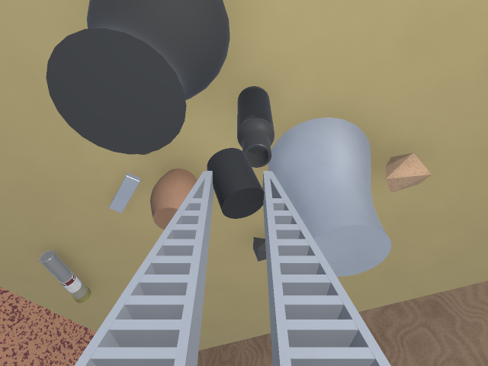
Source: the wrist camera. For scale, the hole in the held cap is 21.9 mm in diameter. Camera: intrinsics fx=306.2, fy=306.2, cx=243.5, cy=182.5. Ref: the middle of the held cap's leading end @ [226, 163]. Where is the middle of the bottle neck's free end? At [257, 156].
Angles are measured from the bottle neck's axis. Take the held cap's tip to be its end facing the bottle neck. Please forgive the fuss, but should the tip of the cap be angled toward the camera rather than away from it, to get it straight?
No
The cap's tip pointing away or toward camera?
toward
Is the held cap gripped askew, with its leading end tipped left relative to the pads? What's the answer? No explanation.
Yes
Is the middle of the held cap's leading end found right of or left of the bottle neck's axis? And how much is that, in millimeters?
19.7 mm left
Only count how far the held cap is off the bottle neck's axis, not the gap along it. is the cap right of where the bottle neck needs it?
no
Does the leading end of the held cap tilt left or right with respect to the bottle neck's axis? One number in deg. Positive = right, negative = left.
-18.2
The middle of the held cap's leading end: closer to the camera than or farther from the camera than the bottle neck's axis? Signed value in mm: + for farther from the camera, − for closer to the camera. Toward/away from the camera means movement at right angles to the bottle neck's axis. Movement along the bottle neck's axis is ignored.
-21.9
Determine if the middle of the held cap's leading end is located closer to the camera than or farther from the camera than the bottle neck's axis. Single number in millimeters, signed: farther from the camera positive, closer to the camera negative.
-21.9
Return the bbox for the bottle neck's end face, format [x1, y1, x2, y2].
[243, 145, 271, 167]
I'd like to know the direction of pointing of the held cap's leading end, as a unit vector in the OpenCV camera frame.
[-0.32, -0.70, 0.63]
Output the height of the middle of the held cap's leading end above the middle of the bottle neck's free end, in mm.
36.4
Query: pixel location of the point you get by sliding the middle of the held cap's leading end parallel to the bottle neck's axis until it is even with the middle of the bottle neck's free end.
[228, 130]
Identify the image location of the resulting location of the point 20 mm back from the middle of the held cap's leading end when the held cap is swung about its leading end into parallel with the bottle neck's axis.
[225, 186]
